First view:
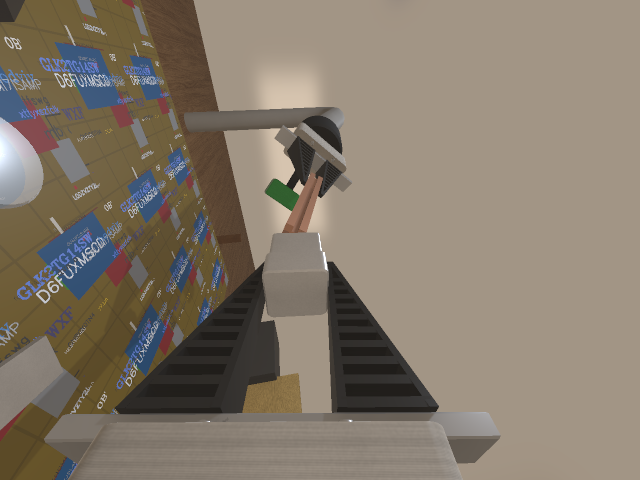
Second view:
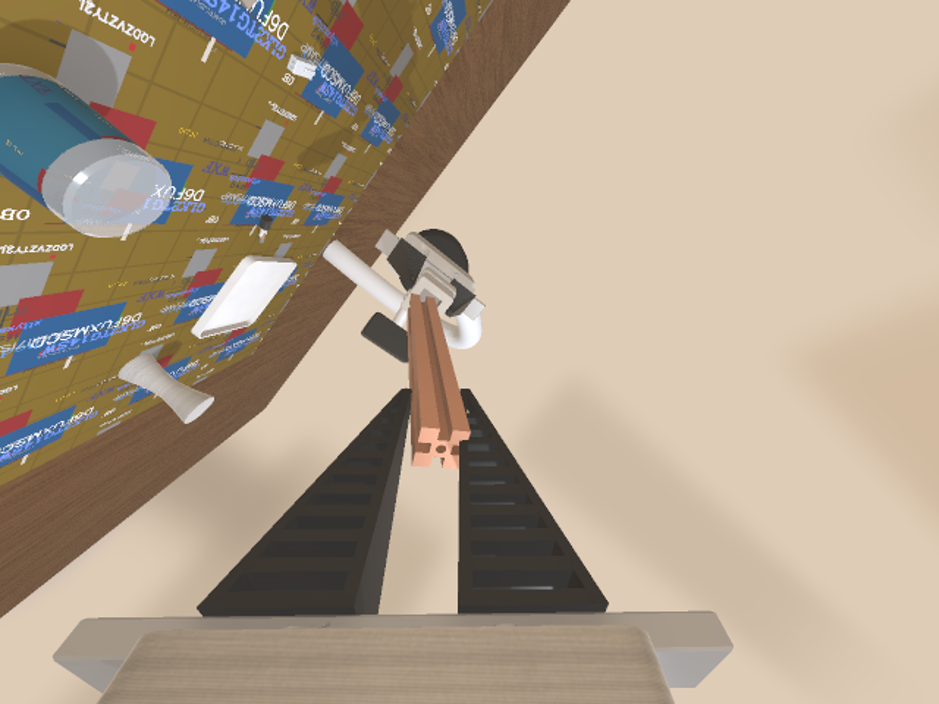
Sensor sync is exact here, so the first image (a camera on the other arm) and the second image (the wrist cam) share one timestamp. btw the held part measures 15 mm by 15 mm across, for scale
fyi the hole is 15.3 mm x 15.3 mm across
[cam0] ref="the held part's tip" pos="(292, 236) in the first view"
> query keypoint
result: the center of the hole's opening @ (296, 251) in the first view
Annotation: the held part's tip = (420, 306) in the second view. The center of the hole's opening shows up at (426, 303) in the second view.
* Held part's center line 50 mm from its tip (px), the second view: (425, 339)
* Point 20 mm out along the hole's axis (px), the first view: (296, 235)
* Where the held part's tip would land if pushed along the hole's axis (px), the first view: (291, 252)
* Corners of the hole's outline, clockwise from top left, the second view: (424, 287), (442, 301), (429, 318), (411, 305)
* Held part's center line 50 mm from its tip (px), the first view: (303, 207)
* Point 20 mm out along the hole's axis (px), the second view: (424, 310)
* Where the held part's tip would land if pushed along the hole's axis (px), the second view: (423, 299)

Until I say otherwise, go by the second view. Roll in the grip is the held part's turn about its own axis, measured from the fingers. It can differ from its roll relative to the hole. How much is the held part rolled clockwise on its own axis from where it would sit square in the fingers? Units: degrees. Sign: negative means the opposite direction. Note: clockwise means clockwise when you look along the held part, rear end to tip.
13

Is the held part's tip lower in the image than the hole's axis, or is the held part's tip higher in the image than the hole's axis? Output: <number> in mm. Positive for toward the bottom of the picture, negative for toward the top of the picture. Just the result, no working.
-3

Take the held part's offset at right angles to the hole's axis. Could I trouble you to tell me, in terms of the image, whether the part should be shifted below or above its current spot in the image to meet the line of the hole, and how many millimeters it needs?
Below, 3 mm

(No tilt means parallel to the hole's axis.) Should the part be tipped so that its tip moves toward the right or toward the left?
Its tip should move toward the right.

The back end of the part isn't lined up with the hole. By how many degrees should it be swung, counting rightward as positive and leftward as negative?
-9°

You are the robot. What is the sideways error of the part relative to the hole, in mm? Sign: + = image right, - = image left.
-2 mm

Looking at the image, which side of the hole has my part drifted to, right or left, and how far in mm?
Left, 2 mm

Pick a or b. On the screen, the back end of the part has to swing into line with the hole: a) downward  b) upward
b

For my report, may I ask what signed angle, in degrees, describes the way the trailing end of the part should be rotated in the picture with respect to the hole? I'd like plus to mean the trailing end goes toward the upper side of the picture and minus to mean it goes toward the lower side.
+6°

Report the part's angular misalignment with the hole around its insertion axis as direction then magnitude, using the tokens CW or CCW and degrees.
CCW 25

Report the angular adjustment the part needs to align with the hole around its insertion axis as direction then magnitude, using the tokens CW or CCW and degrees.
CW 25
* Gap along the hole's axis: 20 mm

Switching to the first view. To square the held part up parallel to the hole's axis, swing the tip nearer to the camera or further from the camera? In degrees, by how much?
0 deg
